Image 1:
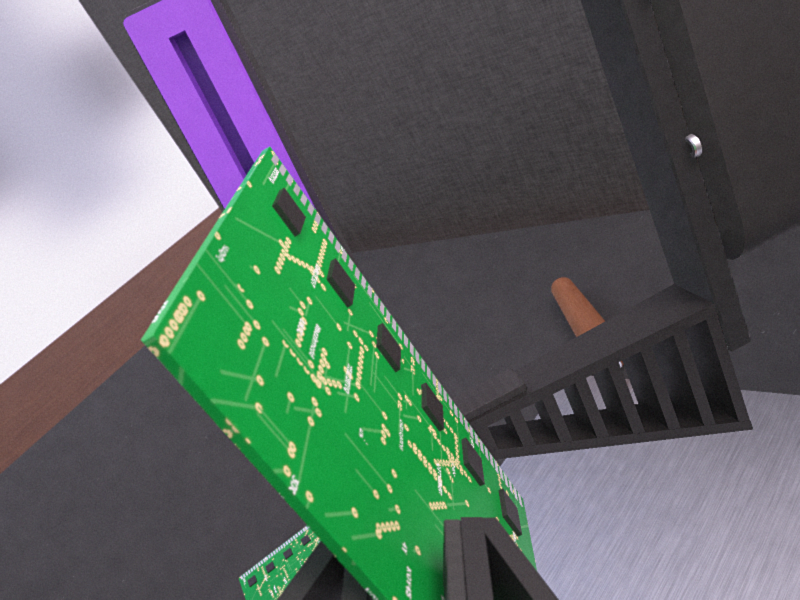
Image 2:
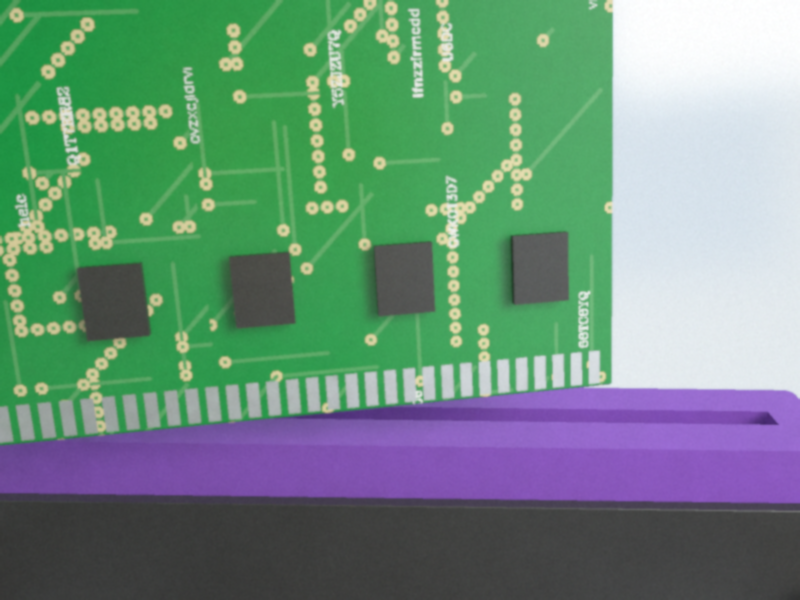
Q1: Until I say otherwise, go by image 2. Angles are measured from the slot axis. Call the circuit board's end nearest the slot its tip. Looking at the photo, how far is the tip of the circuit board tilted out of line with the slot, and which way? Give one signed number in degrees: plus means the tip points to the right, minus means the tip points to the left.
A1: 2°

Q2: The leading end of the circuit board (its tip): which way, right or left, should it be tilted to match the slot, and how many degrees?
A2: Left, 2°

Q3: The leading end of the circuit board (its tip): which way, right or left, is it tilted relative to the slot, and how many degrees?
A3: Right, 2°

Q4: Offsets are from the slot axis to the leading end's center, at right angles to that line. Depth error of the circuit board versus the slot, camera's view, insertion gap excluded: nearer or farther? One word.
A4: nearer

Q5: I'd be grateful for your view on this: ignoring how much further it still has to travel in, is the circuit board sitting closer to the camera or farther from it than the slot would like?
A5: closer

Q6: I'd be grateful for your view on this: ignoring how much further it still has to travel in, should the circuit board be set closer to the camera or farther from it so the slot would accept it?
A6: farther

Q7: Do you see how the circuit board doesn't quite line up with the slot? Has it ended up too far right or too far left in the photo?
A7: It's ended up too far left.

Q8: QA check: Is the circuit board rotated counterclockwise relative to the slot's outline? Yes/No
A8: Yes

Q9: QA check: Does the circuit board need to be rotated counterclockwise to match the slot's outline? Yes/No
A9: No

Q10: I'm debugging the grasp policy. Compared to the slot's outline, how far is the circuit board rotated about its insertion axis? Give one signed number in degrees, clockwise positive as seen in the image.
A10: -8°

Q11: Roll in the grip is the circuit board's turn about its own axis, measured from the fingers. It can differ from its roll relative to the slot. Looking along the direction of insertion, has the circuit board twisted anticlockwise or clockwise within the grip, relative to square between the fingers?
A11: anticlockwise

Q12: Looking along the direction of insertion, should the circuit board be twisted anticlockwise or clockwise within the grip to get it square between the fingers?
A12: clockwise

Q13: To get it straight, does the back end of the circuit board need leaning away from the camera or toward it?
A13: Toward the camera

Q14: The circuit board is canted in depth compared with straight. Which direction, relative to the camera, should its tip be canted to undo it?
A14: Away from the camera

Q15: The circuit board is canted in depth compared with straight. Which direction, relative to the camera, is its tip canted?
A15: Toward the camera
